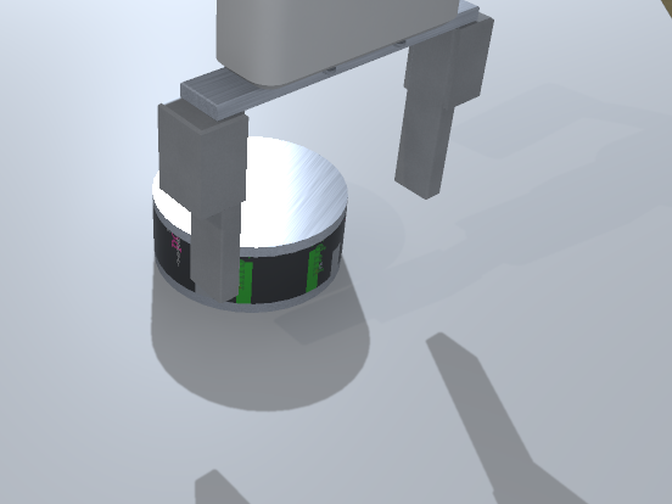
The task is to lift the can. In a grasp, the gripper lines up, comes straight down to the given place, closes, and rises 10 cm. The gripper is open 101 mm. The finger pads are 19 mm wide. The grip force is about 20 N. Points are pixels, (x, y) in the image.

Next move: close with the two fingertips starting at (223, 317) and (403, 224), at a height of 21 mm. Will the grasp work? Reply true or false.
false
